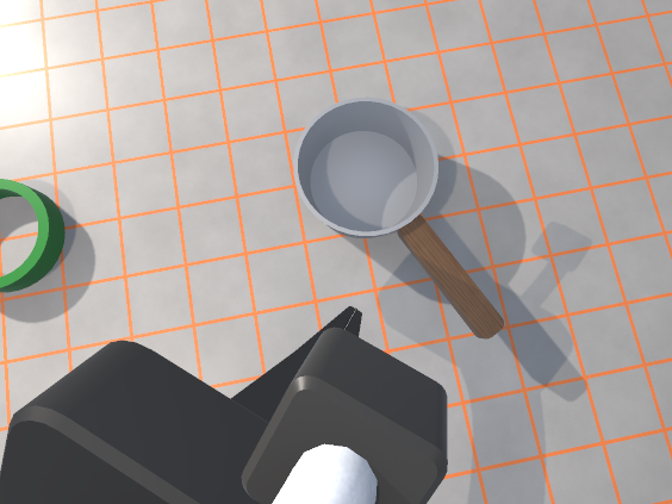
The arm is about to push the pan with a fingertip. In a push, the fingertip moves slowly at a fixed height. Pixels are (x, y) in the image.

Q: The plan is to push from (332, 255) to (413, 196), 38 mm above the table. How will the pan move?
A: It slides, and turns counterclockwise by about 35° (seen from above).

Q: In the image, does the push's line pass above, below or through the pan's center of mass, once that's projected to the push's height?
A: Below it

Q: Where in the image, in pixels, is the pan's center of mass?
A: (370, 183)
